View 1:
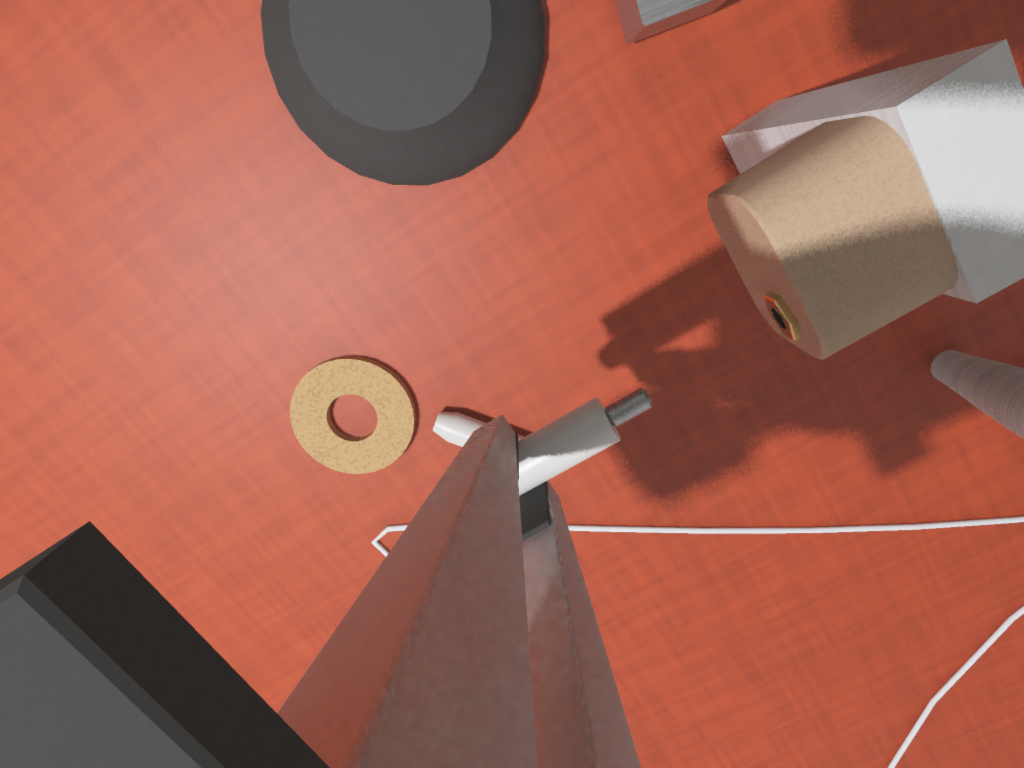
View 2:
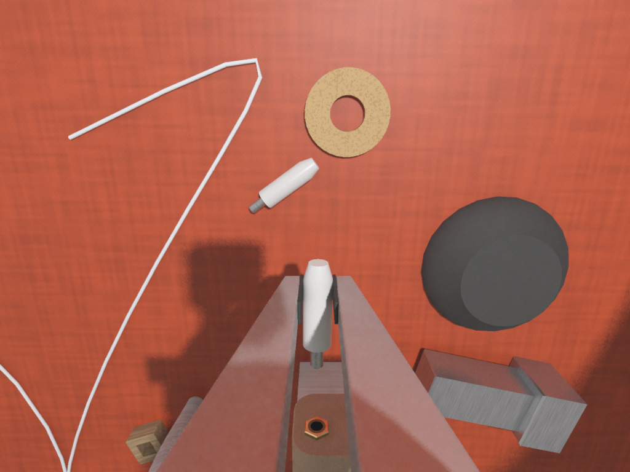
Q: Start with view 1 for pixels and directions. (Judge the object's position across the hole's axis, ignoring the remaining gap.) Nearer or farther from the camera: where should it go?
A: farther
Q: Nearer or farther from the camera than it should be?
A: nearer
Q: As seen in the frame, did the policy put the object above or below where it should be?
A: Below
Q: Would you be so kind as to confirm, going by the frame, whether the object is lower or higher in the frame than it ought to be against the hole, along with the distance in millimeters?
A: Lower, 1 mm
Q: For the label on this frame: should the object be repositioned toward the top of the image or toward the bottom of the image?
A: Top
